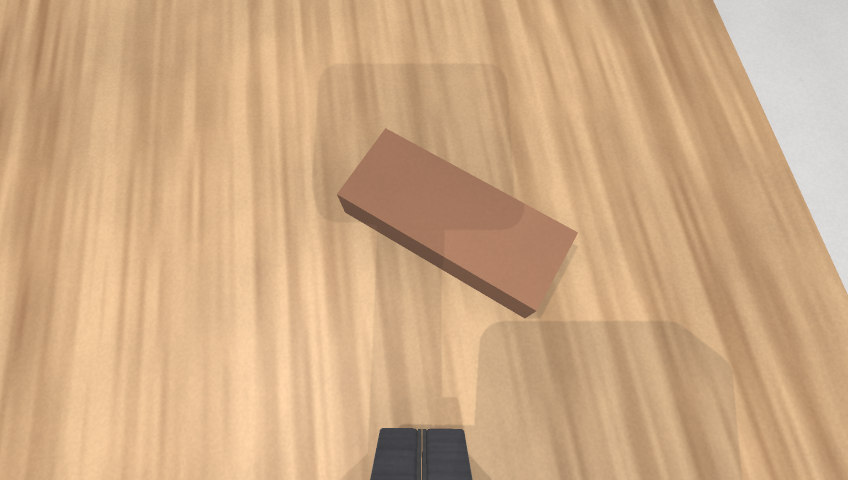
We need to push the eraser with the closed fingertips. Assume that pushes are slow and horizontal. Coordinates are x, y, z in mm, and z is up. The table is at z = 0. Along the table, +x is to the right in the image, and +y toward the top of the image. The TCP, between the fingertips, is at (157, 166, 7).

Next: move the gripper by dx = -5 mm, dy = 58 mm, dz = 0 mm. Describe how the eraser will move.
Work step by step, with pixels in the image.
The push goes from (421, 449) to (403, 202).
In the image, it goes mostly up.
The center of mass is at (454, 221).
The push's line passes left of the center of mass.
Pushing up, left of the center of mass, turns it clockwise.
Answer: It slides, and turns clockwise by about 25° (seen from above).
